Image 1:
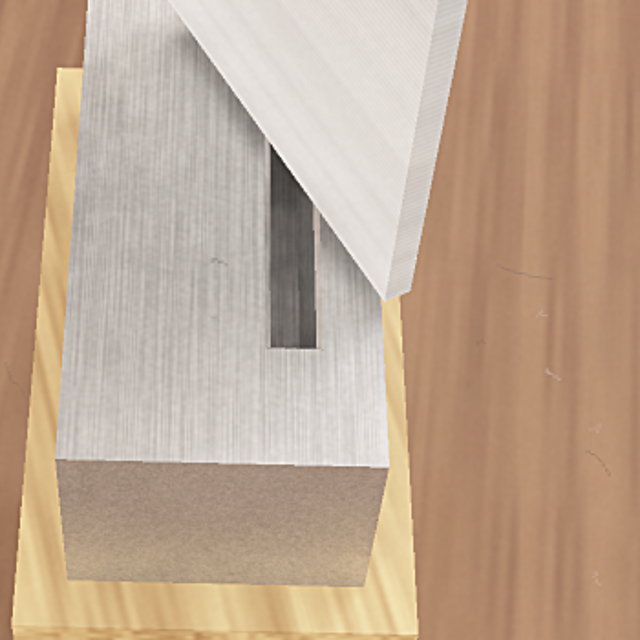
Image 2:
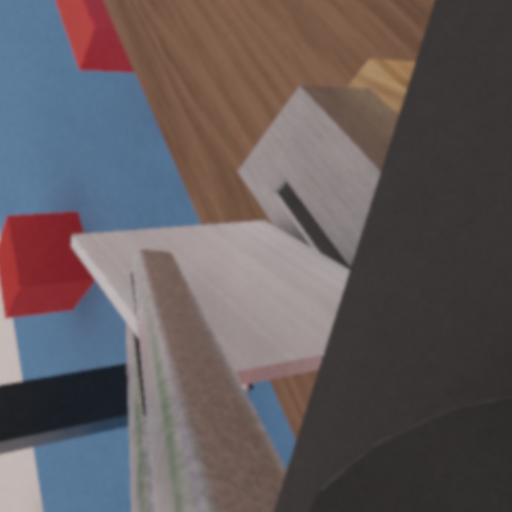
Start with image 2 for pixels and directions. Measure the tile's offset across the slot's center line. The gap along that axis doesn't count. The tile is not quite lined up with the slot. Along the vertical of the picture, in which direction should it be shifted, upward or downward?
Upward

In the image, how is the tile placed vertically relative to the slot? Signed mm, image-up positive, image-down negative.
-1 mm

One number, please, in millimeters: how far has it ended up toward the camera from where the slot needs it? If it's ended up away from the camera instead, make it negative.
+2 mm

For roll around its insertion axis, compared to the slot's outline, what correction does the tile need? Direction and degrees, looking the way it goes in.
Clockwise 28.3°

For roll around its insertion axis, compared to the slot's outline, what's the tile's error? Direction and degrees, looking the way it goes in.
Counterclockwise 28.3°

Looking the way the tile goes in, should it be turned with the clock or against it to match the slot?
With it
